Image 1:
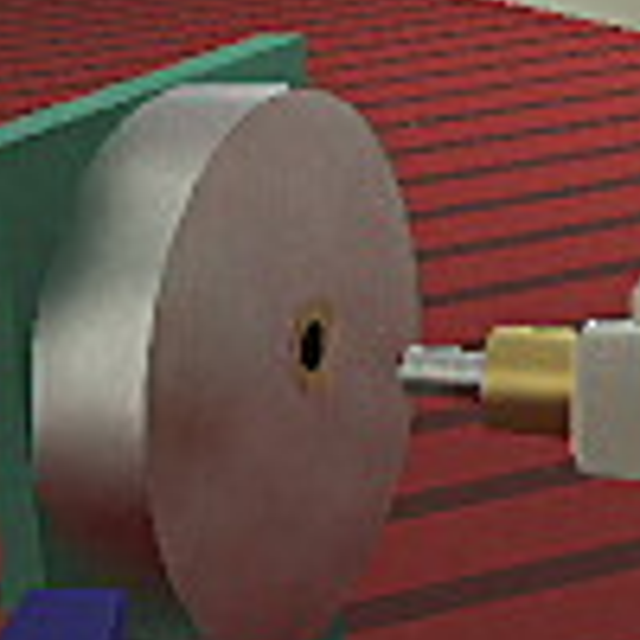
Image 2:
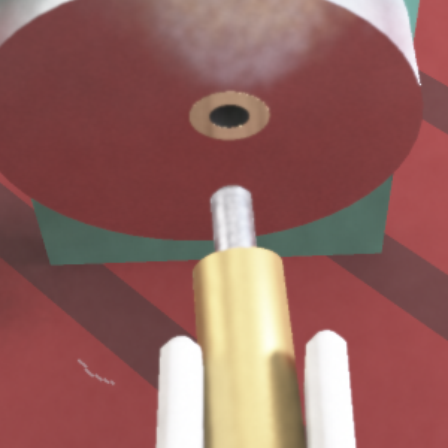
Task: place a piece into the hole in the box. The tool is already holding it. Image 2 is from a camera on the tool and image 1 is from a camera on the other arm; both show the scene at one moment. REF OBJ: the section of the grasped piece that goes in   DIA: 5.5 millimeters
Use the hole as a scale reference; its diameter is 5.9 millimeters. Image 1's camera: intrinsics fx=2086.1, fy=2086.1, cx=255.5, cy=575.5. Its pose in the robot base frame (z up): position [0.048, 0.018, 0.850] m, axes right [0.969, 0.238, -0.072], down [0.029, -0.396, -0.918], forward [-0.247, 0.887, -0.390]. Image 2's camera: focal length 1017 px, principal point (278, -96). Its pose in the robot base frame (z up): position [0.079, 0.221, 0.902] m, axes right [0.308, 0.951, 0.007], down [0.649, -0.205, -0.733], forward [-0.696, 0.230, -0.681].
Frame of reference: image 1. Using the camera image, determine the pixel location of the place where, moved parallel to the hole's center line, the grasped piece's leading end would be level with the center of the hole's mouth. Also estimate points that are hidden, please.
(313, 361)
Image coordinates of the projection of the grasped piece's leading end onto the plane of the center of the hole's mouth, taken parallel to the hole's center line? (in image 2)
(229, 123)
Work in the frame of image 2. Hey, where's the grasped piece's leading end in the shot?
(230, 193)
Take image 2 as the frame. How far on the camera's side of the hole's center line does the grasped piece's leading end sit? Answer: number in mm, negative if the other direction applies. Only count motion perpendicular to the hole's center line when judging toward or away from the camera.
-2
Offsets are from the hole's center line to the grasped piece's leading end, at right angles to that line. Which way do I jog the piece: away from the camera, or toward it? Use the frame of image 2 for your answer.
toward
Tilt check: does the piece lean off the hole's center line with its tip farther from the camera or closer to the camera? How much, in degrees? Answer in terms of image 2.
closer, 1°
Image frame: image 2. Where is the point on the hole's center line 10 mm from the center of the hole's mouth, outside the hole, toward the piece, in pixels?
(229, 177)
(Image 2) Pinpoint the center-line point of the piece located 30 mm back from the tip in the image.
(253, 424)
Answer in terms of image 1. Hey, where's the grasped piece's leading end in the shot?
(402, 370)
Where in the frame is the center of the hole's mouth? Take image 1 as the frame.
(312, 346)
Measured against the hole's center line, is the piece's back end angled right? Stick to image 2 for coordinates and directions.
yes
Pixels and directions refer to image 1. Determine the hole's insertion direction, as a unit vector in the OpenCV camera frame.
[-0.87, -0.13, 0.48]
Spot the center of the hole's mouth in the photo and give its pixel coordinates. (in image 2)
(229, 116)
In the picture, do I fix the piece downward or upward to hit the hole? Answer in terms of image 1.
Fix it upward in the picture.
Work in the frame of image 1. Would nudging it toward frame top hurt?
No
